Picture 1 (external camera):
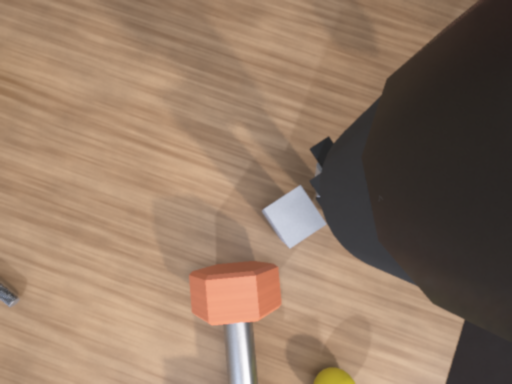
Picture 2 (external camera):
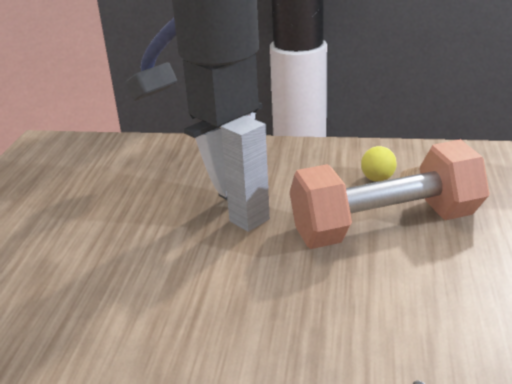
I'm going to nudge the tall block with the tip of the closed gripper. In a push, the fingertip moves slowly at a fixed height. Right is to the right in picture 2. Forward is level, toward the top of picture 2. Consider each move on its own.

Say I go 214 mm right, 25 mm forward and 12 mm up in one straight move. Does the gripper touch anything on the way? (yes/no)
yes

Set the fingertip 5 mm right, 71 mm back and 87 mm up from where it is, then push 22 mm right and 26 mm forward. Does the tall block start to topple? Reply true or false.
true
